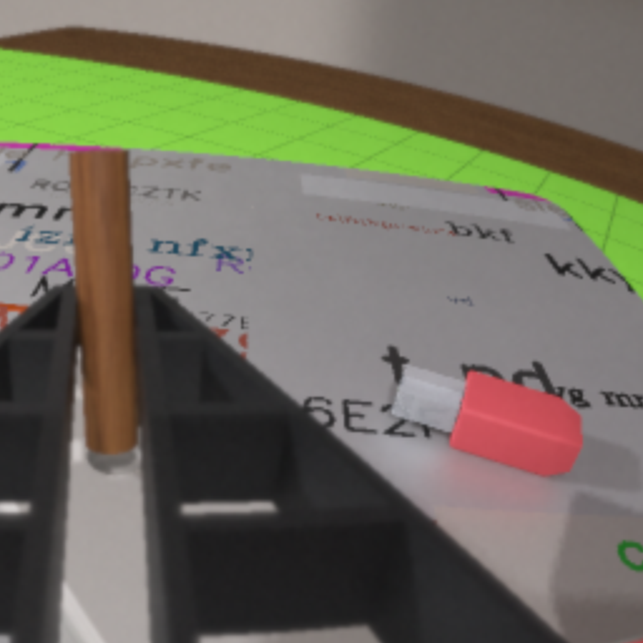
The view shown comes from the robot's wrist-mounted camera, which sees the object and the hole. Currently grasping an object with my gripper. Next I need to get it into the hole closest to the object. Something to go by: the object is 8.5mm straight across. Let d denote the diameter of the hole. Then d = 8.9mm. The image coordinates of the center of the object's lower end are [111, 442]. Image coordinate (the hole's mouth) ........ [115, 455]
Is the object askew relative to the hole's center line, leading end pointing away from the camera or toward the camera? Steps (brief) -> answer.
If it were straight, the object would be seen about 49° from end-on
It's seen about 63° from end-on
Its top leans 63 - 49 = 14° away from the camera, so its leading end points toward the camera
=> Toward
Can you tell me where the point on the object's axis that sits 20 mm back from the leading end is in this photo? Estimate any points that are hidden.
[106, 321]
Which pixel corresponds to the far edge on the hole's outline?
[115, 437]
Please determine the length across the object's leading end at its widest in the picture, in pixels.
53 px
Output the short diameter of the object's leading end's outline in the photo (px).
24 px
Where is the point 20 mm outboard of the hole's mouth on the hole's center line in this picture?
[116, 351]
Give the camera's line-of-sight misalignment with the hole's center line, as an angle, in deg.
48°
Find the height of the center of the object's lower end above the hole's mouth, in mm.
2.8 mm
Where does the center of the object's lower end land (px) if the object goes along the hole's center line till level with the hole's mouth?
[111, 455]
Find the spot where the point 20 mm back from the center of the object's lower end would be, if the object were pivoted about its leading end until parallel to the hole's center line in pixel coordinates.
[112, 335]
